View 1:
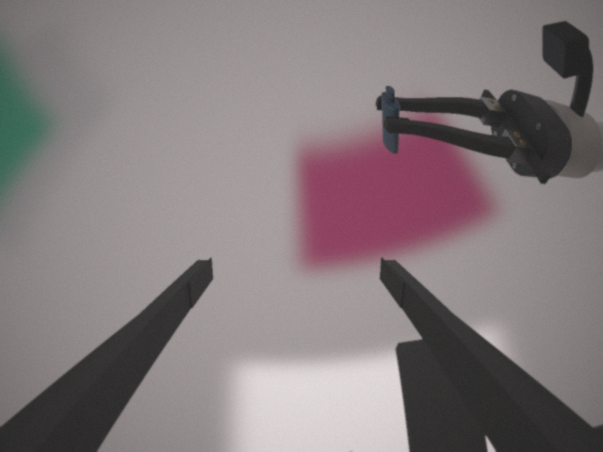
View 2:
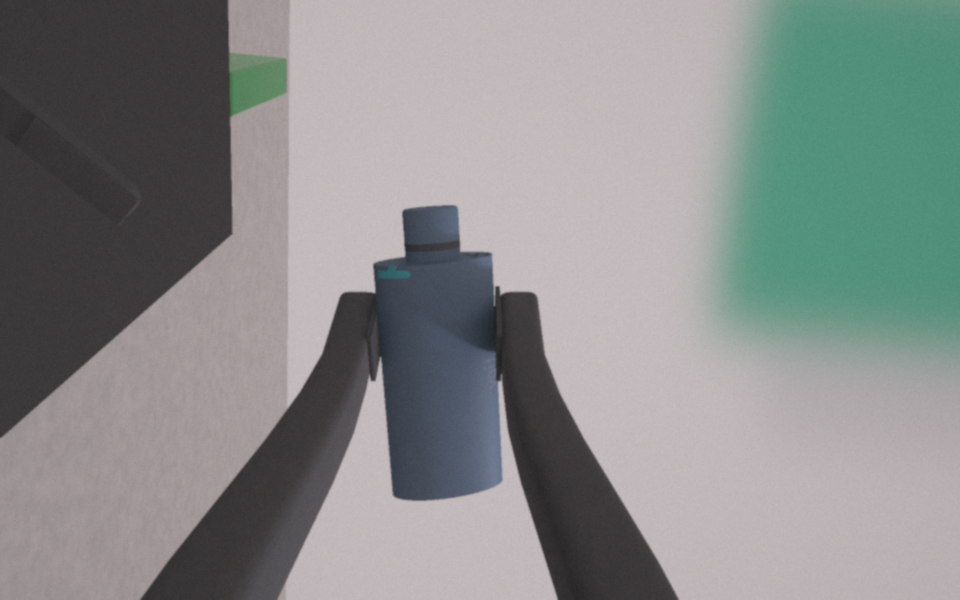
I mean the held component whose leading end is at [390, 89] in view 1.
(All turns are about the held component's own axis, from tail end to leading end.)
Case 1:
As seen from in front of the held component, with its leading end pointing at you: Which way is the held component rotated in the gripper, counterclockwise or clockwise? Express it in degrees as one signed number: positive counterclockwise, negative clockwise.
13

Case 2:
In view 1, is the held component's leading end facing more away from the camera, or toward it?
toward

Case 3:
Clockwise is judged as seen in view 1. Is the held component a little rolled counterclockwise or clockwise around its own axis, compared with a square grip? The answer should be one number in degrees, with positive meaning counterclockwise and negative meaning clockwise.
13

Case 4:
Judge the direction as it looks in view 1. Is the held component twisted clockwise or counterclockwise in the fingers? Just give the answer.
counterclockwise

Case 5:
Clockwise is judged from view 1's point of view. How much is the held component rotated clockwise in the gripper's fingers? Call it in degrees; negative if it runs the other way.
-13
